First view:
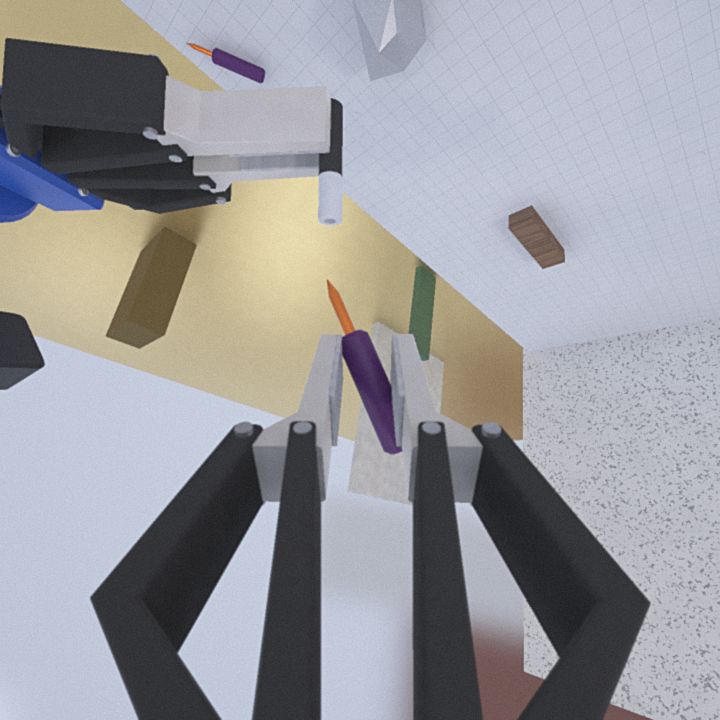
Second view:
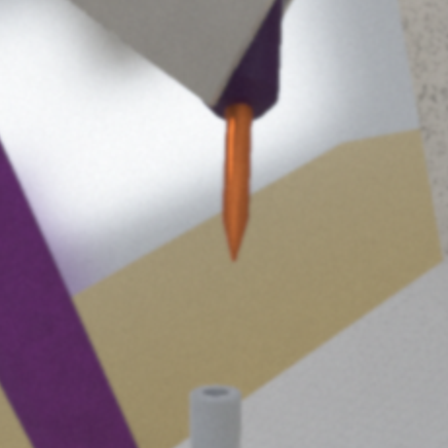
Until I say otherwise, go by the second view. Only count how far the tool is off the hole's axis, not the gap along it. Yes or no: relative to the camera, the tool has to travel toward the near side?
No
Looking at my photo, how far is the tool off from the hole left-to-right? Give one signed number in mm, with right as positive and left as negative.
+3 mm
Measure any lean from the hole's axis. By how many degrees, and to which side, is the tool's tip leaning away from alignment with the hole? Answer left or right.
1.6 degrees, left
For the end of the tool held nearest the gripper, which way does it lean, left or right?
right
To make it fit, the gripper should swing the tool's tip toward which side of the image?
Right
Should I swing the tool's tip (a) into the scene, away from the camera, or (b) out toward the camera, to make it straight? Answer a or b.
a
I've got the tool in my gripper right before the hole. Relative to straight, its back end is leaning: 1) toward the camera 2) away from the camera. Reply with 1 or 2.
2
